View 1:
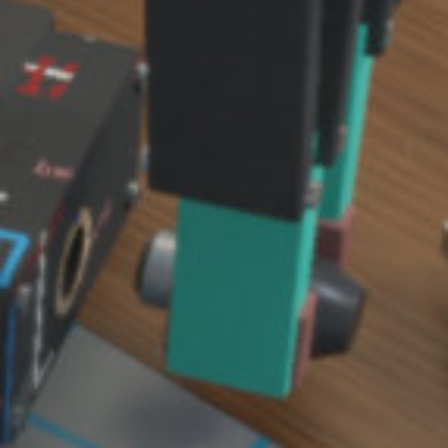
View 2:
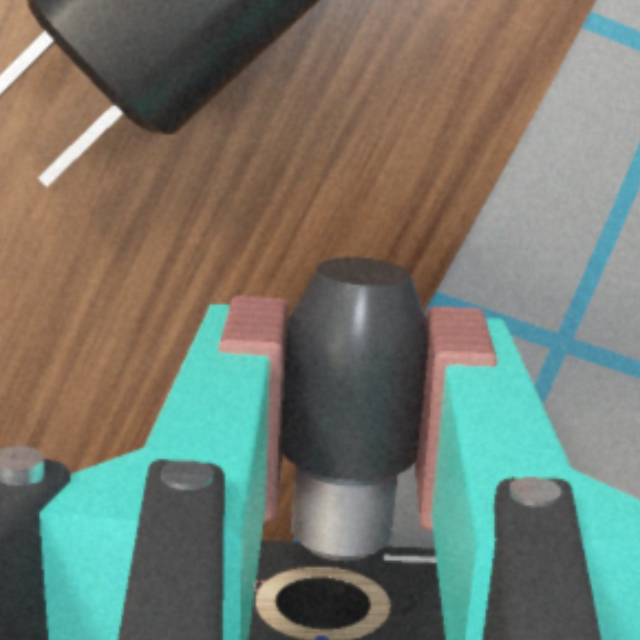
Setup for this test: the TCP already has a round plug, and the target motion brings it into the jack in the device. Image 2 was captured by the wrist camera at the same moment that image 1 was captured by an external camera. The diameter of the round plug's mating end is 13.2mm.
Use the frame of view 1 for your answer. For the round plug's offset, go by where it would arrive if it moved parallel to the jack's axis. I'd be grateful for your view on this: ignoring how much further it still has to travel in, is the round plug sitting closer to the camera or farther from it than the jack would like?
closer
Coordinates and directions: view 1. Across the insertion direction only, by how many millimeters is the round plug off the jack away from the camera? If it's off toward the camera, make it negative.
-4.2 mm
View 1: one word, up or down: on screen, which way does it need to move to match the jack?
down
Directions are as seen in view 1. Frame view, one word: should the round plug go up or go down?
down
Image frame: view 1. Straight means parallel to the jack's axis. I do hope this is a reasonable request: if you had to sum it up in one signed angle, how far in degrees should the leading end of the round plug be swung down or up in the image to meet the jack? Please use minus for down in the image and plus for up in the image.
-2°
